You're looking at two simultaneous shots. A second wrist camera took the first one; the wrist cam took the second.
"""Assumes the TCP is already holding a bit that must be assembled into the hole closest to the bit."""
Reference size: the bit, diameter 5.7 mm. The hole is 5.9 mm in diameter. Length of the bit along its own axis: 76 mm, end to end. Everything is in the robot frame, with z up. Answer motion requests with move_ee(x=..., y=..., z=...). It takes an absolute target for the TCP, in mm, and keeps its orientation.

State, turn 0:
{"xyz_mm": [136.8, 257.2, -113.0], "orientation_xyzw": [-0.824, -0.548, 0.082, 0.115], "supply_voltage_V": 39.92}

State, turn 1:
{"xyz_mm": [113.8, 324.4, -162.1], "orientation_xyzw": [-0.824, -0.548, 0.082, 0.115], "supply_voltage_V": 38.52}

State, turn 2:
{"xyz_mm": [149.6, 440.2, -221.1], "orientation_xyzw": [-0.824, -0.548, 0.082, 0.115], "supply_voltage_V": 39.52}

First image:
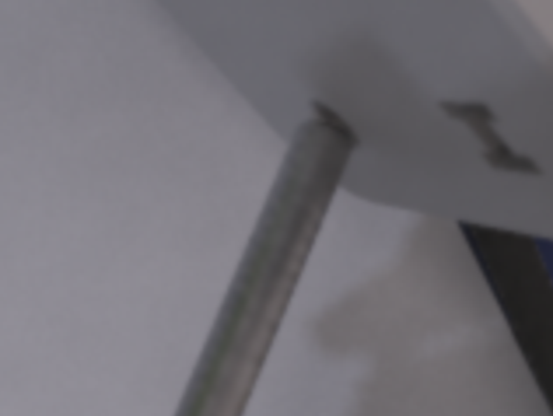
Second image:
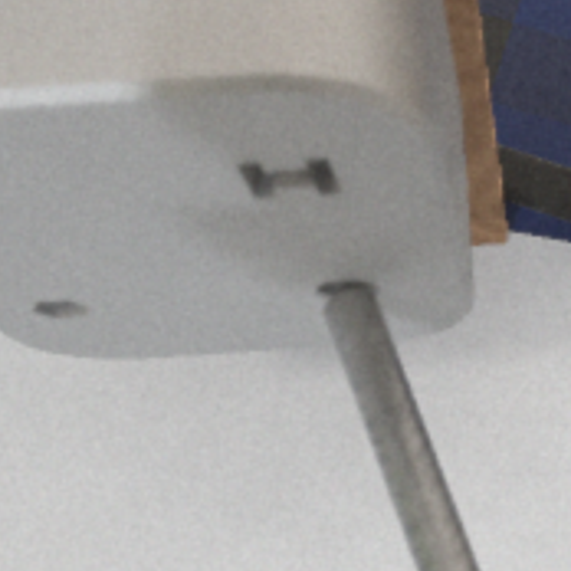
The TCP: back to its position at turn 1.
move_ee(x=113.8, y=324.4, z=-162.1)
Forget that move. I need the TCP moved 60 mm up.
move_ee(x=149.6, y=440.2, z=-161.1)
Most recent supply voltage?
39.52 V
